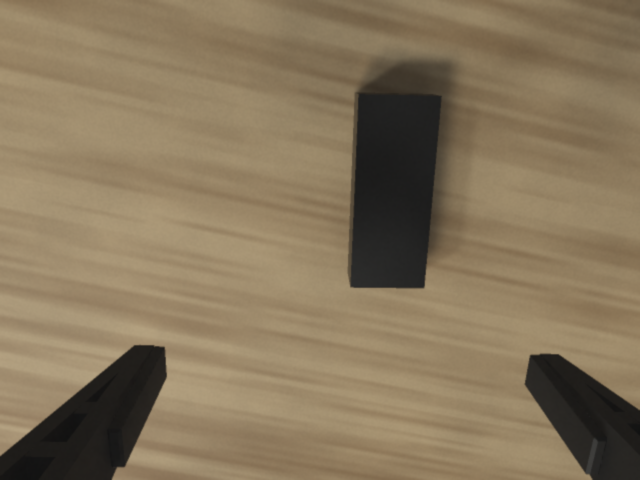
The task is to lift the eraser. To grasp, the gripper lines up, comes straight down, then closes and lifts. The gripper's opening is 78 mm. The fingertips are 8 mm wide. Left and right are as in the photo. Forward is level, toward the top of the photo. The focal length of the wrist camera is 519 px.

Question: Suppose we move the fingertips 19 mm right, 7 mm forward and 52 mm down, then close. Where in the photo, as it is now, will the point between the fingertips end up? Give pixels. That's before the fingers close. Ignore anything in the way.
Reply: (399, 254)

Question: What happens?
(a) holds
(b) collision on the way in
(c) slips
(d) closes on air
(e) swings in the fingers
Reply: a

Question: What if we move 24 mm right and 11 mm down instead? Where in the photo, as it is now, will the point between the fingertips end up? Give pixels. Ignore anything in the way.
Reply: (445, 338)

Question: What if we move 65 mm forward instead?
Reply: (354, 44)
